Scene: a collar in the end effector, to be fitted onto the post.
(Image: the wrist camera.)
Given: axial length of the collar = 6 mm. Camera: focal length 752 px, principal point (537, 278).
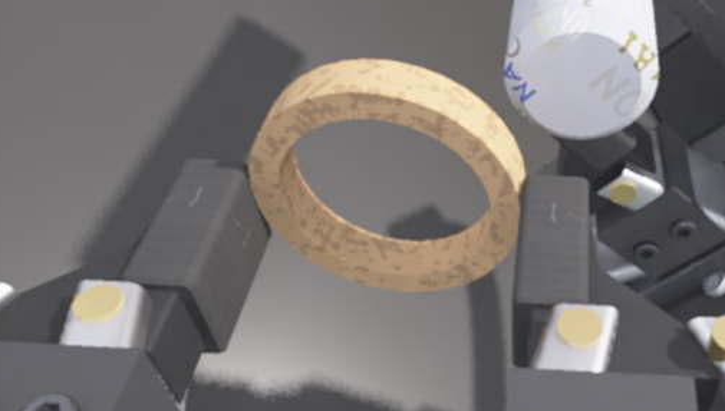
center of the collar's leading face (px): (396, 170)
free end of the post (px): (580, 87)
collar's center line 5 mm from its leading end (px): (388, 197)
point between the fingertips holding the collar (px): (392, 205)
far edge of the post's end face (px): (567, 135)
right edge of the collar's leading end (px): (523, 194)
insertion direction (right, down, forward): [0.05, -0.75, 0.66]
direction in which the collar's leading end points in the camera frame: [0.08, -0.76, 0.65]
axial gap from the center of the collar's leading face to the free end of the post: 3.2 mm
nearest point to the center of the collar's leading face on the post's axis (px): (580, 103)
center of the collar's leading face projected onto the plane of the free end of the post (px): (401, 154)
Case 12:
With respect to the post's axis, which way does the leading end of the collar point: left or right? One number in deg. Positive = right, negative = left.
2
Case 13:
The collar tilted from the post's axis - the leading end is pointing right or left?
right
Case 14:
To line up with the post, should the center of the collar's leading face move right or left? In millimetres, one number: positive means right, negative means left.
20.7
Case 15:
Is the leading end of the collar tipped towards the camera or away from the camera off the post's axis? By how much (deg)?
towards, 1°
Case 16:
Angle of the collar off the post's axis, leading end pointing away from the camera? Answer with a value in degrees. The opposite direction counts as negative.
-1
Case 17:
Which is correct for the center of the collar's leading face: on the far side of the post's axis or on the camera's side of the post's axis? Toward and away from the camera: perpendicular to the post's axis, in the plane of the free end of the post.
far side
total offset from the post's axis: 25.7 mm
